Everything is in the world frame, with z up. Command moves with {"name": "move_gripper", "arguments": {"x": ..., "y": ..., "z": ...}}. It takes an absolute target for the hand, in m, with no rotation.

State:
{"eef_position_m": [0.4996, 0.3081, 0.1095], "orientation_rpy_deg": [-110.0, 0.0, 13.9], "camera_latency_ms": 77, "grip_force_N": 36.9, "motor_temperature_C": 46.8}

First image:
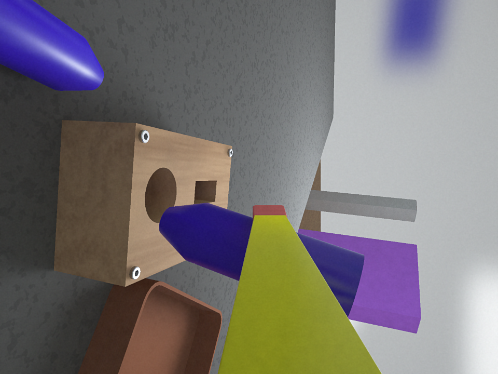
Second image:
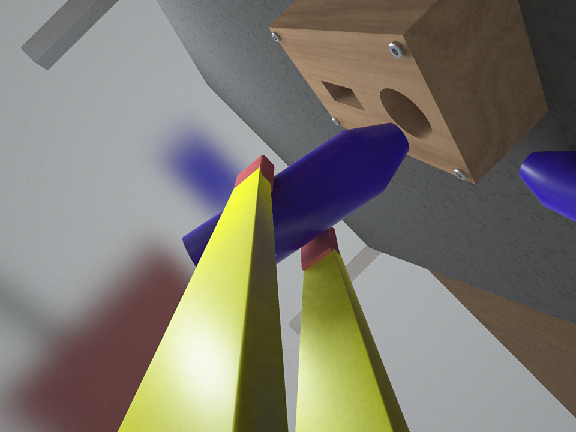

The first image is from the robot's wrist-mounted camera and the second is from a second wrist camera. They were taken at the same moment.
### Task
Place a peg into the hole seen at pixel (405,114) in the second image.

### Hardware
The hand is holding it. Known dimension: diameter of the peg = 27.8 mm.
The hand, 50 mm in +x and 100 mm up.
{"name": "move_gripper", "arguments": {"x": 0.5496, "y": 0.3081, "z": 0.2095}}
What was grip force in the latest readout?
36.9 N
